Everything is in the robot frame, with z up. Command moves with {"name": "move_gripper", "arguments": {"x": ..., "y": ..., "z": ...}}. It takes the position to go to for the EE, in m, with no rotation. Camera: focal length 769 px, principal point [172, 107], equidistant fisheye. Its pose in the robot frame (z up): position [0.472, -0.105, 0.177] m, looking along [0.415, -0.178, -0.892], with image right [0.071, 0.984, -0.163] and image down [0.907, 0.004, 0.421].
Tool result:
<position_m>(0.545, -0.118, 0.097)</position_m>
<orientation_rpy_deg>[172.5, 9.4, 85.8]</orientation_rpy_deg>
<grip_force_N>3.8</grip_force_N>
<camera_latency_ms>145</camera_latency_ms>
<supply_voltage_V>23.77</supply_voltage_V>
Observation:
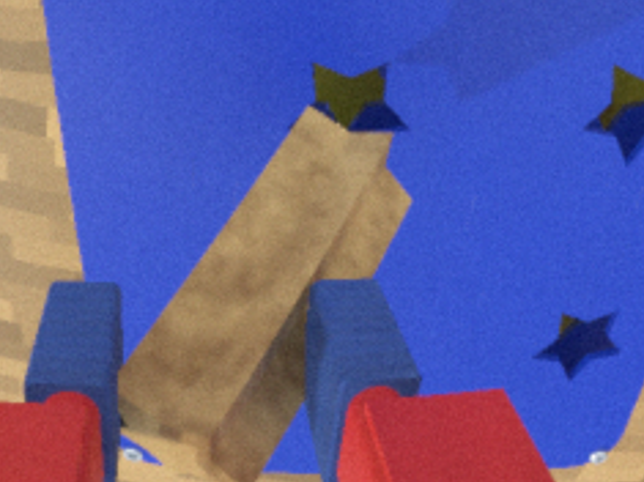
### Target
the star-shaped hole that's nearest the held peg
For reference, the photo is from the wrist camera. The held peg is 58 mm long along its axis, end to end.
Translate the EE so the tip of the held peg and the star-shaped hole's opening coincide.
{"name": "move_gripper", "arguments": {"x": 0.546, "y": -0.117, "z": 0.077}}
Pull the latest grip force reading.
3.8 N
